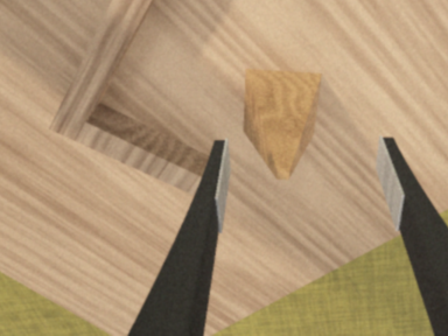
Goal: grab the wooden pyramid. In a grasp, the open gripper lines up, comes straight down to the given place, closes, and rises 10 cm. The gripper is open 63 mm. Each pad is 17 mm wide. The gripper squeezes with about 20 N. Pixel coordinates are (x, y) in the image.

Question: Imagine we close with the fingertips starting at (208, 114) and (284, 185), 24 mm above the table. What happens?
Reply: It slips out as the fingers close.
